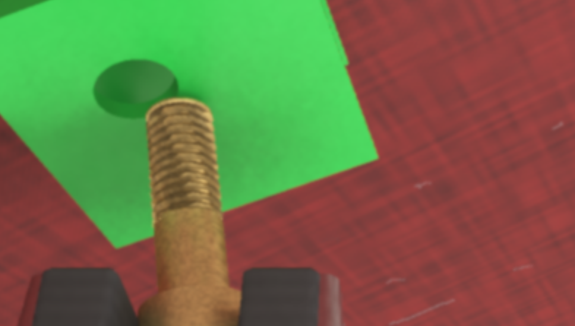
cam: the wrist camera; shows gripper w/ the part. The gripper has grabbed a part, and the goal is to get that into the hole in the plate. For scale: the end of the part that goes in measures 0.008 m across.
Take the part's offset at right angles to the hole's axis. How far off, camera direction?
4.4 mm too far from the camera.
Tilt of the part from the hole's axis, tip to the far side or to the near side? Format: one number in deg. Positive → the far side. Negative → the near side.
-8
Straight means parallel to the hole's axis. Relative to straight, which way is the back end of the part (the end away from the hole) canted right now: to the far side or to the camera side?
Far side
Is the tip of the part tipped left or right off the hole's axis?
Right
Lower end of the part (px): (178,115)
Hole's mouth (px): (136,89)
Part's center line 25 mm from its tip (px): (195,308)
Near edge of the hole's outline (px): (129,59)
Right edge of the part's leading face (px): (211,112)
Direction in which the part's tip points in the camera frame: [-0.14, -0.92, 0.37]
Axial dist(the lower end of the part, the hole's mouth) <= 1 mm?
Yes
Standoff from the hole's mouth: 0.8 mm
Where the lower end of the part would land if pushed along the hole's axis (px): (178,110)
